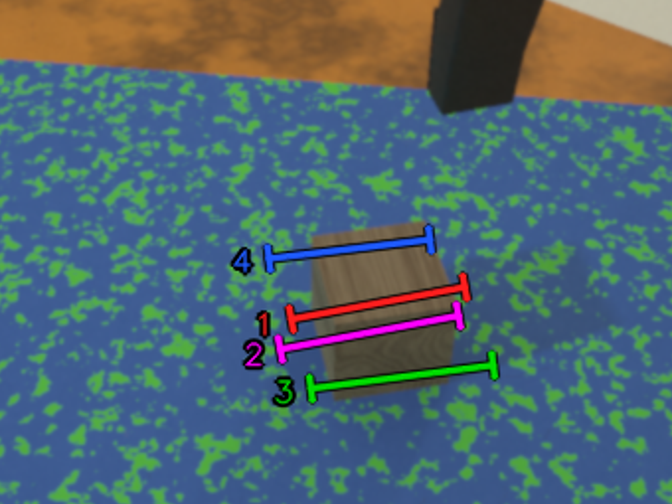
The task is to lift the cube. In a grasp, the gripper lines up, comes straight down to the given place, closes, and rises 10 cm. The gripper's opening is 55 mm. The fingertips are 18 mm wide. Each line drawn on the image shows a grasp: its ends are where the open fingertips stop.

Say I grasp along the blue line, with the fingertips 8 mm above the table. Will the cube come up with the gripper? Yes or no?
No
